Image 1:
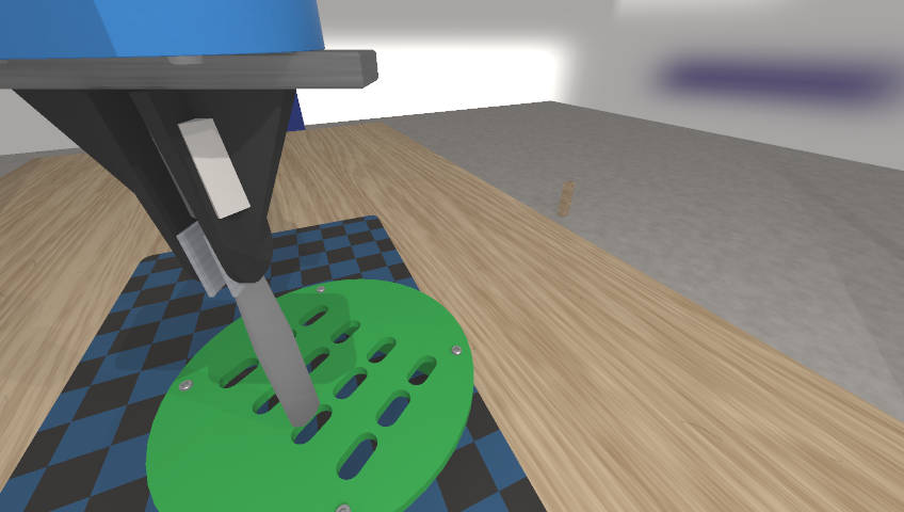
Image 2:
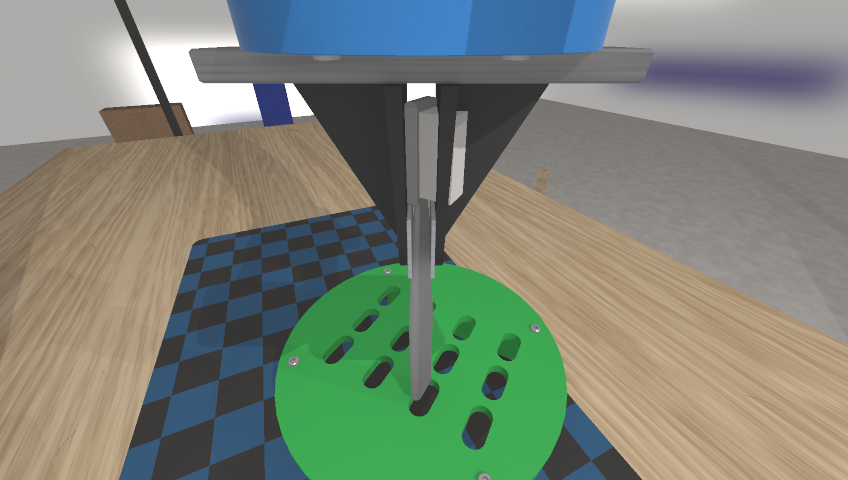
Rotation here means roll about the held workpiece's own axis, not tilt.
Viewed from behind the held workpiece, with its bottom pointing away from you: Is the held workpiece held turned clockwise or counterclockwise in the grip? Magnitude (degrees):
30° clockwise
